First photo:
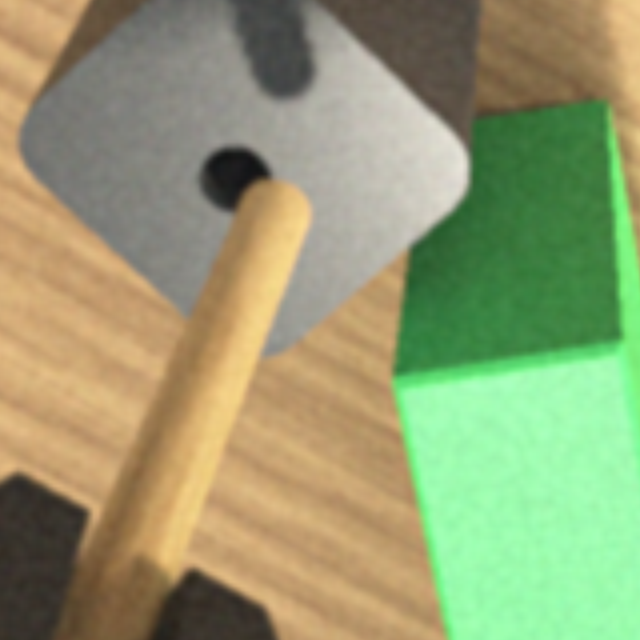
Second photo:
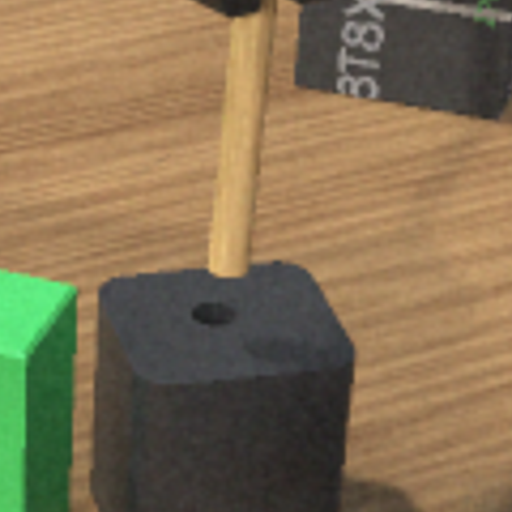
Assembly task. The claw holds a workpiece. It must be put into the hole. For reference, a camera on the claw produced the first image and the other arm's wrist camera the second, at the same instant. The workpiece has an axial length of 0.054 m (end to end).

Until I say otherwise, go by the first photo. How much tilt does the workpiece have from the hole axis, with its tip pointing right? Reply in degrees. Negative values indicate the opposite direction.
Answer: 5
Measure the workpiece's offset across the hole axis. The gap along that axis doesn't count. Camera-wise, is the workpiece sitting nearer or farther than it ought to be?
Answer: nearer
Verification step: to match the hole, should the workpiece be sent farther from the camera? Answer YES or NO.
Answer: YES
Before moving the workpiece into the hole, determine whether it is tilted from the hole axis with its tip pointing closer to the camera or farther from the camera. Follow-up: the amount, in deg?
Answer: Closer, 2°
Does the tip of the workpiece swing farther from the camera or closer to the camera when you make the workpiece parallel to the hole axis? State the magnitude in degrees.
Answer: Farther, 2°
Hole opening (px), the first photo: (235, 179)
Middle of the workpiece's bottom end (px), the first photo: (276, 209)
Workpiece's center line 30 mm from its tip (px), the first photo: (123, 578)
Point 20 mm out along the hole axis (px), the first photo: (175, 370)
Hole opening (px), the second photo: (214, 313)
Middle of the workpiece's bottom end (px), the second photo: (228, 270)
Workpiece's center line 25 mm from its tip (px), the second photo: (250, 55)
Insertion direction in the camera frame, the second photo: [-0.01, 0.84, 0.55]
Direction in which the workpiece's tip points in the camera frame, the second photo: [-0.04, 0.88, 0.48]
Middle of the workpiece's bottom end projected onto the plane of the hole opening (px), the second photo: (223, 339)
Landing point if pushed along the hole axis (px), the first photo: (295, 135)
